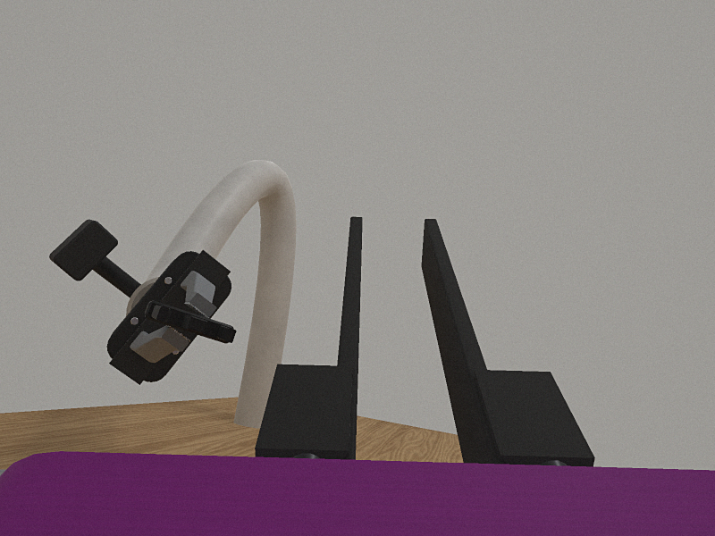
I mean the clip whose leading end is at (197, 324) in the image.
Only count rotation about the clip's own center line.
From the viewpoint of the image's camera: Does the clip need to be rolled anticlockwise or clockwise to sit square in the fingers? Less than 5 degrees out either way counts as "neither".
Clockwise
